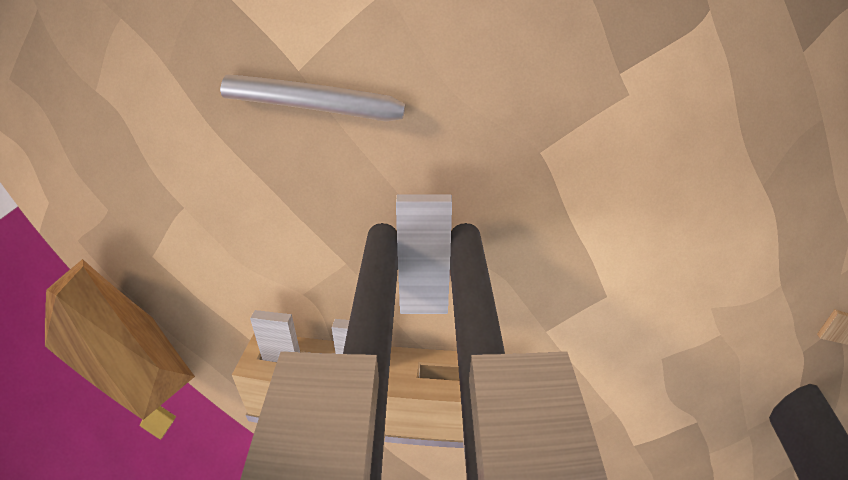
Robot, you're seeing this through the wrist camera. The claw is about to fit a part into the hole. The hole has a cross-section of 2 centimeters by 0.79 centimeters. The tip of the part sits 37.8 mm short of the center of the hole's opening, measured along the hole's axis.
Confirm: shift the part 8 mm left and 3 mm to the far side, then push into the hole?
Not yet. That move goes the wrong way. Roll the part 4.9° clockwise, as seen from its tail end. Move the part 8 mm right and 3 mm to the far side. Then slide it straight in.
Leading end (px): (424, 309)
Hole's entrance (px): (442, 371)
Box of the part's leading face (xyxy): [400, 304, 447, 314]
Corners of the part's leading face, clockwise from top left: (400, 304), (447, 304), (447, 314), (400, 314)
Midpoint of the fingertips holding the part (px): (424, 245)
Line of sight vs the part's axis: 50.0°
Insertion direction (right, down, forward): [-0.02, 0.86, 0.51]
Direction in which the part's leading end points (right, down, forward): [0.00, 0.86, 0.51]
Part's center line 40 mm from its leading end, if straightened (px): (426, 214)
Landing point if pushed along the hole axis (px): (422, 375)
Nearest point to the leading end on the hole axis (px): (446, 305)
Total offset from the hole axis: 9 mm
